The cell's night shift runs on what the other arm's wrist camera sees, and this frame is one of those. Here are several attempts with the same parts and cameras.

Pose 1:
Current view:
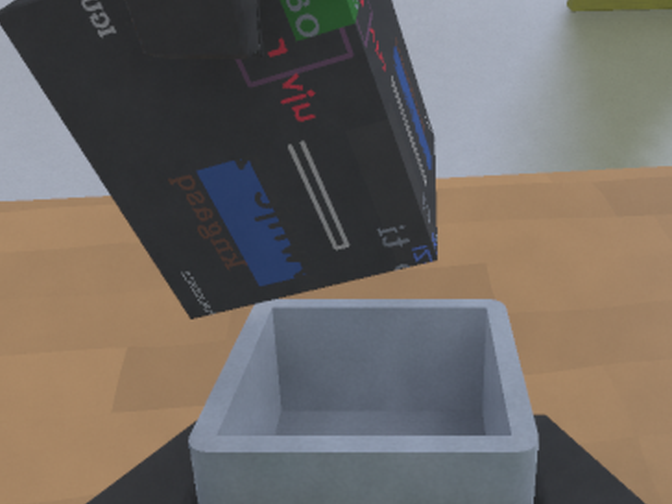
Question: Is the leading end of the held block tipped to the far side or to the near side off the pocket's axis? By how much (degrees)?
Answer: Far side, 12 degrees

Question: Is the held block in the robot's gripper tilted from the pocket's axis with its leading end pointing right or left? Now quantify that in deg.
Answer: Right, 18 degrees
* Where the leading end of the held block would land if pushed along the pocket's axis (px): (333, 362)

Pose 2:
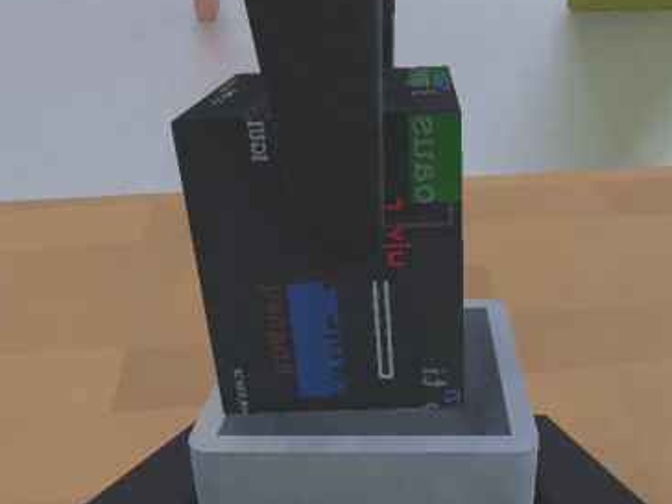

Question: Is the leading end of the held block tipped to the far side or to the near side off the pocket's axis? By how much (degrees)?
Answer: Far side, 1 degree

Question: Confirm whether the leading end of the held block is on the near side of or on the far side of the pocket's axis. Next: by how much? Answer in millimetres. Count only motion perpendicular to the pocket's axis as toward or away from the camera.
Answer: Far side, 2 mm

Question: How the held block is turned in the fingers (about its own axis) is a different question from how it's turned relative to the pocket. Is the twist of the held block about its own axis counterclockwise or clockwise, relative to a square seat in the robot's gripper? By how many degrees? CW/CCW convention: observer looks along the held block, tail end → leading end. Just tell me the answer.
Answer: 0 degrees

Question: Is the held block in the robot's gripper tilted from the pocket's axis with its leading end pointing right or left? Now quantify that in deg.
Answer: Right, 2 degrees
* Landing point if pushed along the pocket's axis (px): (353, 355)

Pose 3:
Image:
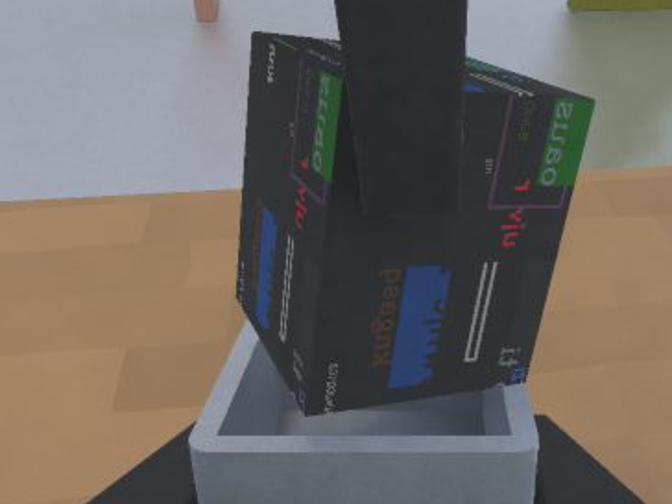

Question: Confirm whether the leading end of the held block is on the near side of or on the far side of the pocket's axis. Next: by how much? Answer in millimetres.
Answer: Near side, 3 mm

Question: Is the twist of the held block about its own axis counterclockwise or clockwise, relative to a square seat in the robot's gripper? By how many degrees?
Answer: Counterclockwise, 28 degrees

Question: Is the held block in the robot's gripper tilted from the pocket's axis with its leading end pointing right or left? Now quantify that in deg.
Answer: Left, 9 degrees
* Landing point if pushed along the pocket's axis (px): (374, 369)

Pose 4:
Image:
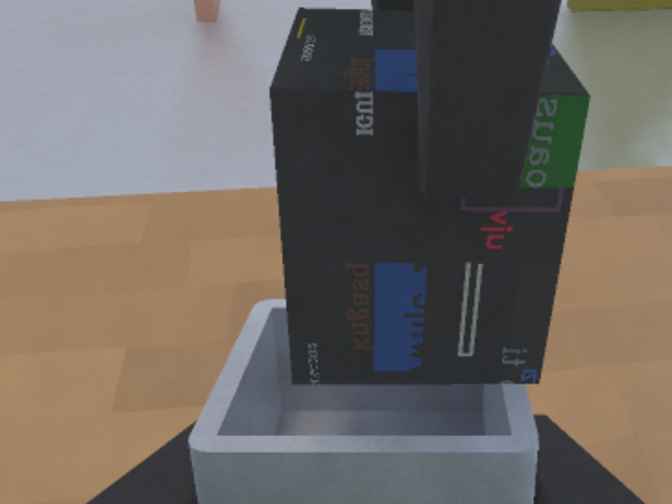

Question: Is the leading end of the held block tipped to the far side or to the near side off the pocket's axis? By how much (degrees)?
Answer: Far side, 10 degrees

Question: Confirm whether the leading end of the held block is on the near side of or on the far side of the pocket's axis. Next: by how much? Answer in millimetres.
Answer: Far side, 1 mm

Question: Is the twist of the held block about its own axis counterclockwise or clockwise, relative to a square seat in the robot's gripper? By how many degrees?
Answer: Clockwise, 5 degrees

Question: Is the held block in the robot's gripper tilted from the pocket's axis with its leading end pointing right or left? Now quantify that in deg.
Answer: Left, 2 degrees
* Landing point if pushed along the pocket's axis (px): (412, 358)

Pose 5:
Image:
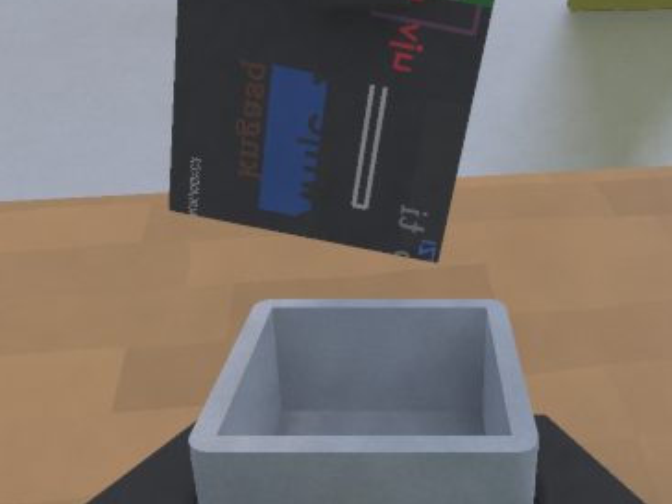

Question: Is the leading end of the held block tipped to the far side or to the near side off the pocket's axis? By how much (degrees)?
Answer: Far side, 2 degrees

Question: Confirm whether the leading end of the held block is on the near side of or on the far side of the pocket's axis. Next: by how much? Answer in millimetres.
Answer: Far side, 1 mm

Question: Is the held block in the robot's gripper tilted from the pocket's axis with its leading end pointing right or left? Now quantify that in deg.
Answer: Left, 10 degrees
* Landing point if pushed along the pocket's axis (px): (336, 360)

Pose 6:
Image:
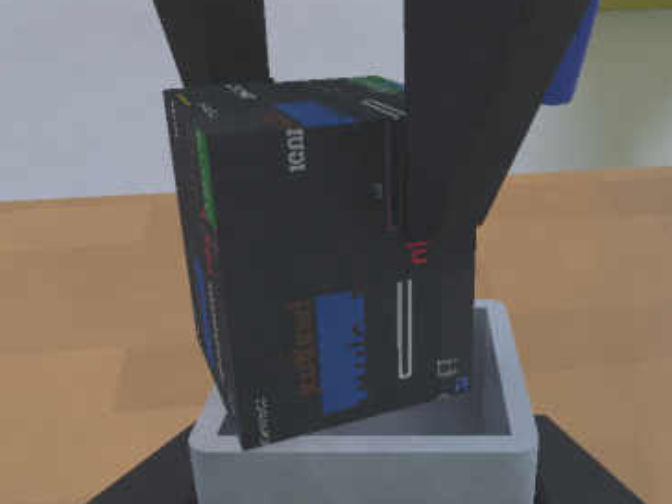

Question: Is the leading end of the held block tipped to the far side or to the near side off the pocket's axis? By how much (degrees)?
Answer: 0 degrees

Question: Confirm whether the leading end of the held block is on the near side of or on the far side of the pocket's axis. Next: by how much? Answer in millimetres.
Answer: 0 mm

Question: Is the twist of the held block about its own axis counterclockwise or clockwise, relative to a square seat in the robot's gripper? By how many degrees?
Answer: Clockwise, 19 degrees

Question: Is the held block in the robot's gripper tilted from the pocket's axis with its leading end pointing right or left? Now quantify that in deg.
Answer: 0 degrees
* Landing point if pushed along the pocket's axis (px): (325, 364)
